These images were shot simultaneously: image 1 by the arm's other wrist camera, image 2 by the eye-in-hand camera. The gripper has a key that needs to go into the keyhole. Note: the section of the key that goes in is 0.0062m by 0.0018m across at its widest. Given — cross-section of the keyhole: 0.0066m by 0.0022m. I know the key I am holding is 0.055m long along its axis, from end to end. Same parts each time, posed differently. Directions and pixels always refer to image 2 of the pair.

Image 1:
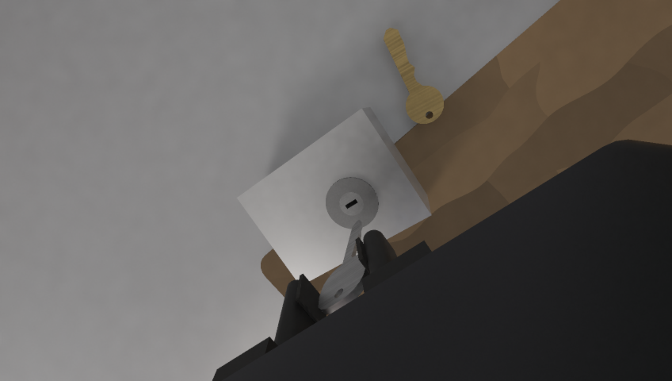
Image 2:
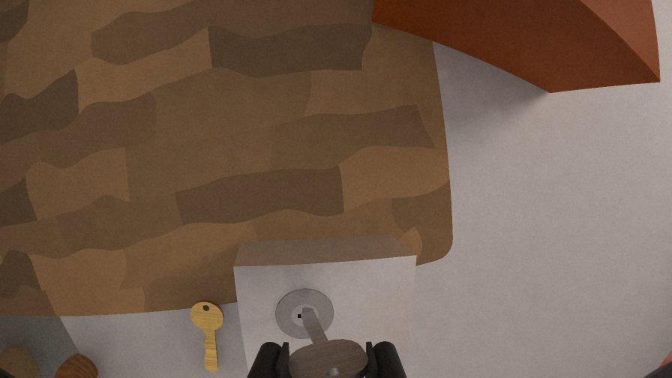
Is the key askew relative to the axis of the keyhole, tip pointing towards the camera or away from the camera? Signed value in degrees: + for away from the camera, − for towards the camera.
+7
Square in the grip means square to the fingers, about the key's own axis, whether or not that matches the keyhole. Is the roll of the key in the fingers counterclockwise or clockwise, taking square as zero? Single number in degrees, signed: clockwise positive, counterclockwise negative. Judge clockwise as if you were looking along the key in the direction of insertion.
-8
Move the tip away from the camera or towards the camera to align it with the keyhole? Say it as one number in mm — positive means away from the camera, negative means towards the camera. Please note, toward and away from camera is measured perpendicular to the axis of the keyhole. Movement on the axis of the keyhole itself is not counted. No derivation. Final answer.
+8.0
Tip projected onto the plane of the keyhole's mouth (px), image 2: [302, 300]
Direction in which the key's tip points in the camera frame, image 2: [-0.24, -0.01, 0.97]
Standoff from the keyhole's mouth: 7.9 mm

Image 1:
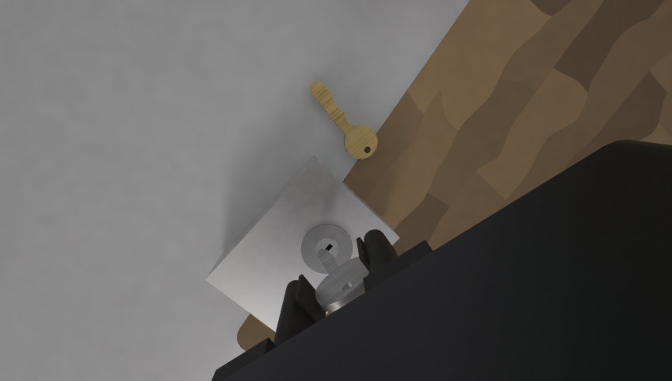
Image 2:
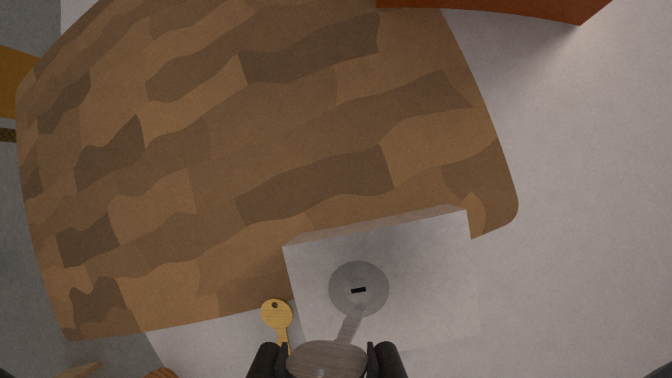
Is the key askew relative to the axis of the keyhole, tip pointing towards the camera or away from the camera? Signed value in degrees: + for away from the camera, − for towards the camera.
-2
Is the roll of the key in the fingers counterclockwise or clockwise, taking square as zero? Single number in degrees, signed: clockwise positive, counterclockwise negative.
+2
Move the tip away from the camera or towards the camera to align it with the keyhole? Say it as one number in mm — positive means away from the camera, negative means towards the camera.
-3.9
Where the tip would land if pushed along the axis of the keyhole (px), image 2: [361, 298]
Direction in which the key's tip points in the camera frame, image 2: [0.28, -0.05, 0.96]
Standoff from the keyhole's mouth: 8.3 mm

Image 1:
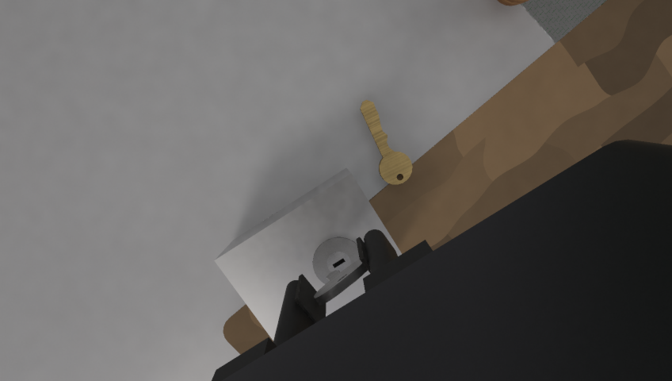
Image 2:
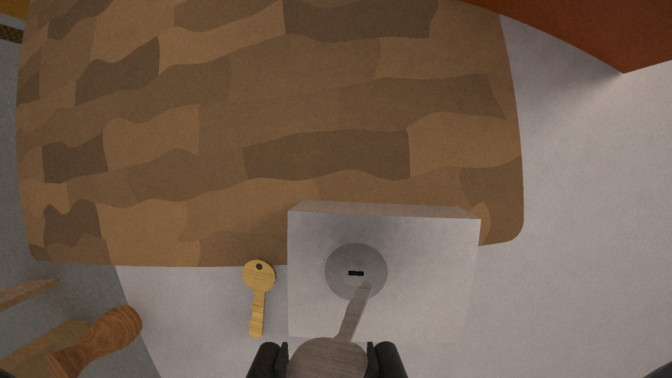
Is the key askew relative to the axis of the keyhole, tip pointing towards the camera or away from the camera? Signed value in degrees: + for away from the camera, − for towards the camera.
-15
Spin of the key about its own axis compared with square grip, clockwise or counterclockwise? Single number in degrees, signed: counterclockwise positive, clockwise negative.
+4
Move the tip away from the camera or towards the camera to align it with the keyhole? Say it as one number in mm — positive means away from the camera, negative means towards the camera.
-0.5
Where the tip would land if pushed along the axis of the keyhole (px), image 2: [366, 274]
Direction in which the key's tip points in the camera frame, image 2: [0.33, -0.34, 0.88]
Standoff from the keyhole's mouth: 8.9 mm

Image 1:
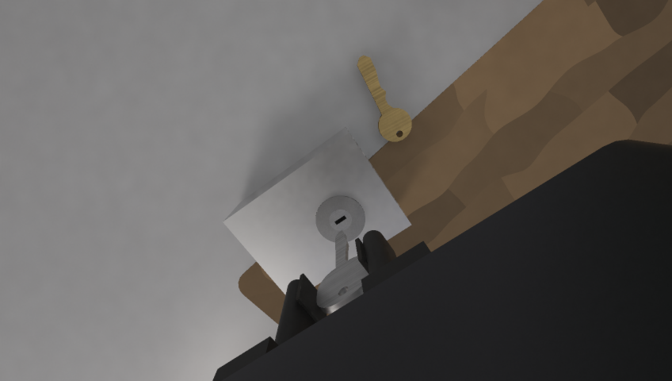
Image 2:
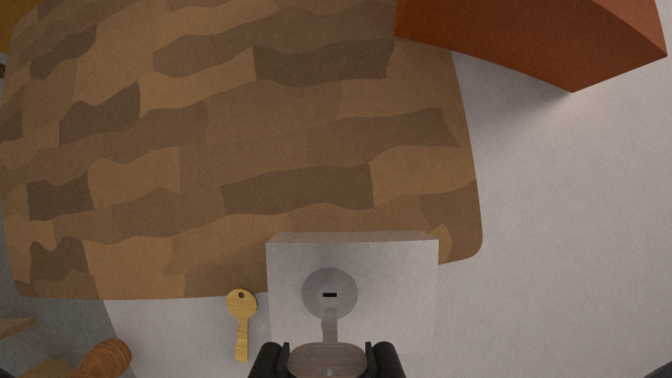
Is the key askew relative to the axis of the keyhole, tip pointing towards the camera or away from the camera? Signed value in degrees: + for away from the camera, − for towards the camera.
0
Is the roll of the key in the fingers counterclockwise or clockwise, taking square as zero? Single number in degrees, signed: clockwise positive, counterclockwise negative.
0
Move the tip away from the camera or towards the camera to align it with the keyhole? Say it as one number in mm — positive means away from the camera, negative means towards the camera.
0.0
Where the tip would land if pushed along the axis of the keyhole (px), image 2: [329, 294]
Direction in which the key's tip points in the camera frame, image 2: [-0.01, -0.01, 1.00]
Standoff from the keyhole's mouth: 16.9 mm

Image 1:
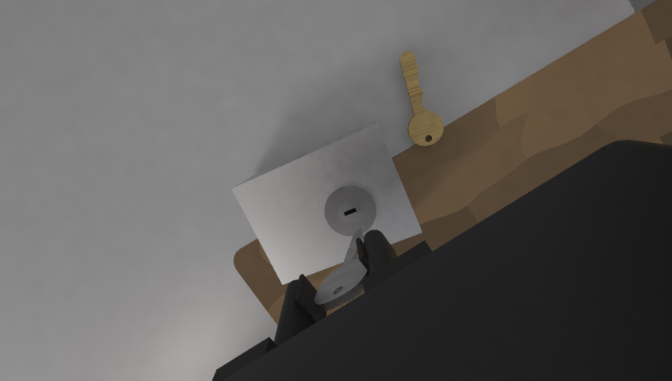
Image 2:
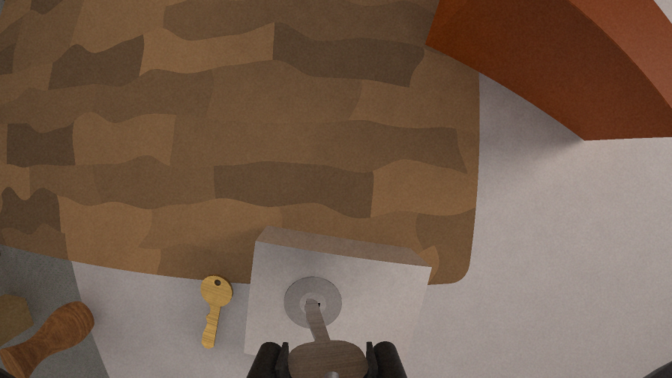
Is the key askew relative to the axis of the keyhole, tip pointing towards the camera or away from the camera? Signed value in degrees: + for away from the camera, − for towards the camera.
-1
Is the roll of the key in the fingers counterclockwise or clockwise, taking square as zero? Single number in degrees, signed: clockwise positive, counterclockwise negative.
0
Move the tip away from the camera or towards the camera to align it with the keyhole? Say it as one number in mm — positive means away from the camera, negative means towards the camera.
+7.5
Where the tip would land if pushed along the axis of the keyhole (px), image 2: [309, 289]
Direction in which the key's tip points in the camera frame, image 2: [-0.20, -0.11, 0.97]
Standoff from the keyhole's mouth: 12.1 mm

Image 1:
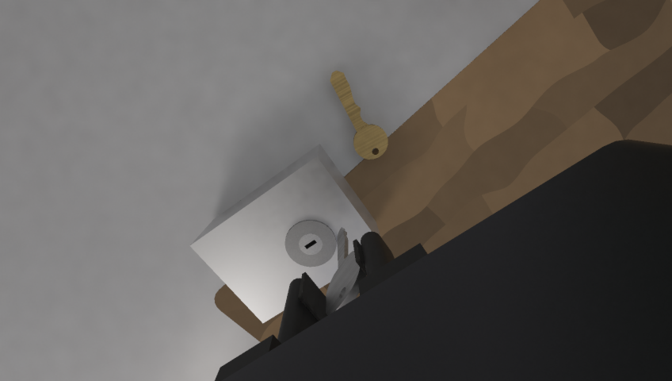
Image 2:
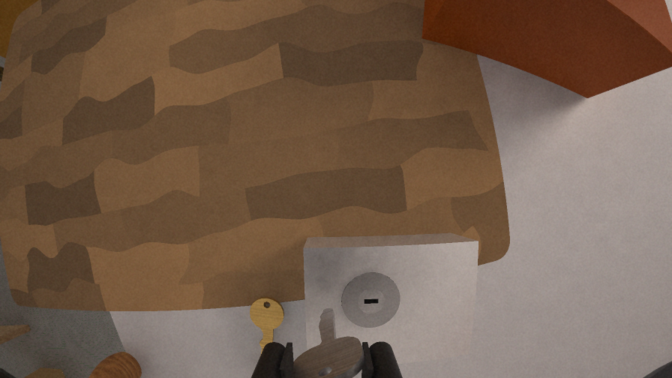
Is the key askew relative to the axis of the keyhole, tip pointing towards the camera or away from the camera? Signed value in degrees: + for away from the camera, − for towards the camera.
0
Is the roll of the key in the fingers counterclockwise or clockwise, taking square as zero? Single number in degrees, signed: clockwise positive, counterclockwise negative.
-23
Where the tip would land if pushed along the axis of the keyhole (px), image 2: [326, 304]
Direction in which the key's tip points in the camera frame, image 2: [-0.03, 0.02, 1.00]
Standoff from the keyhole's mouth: 8.2 mm
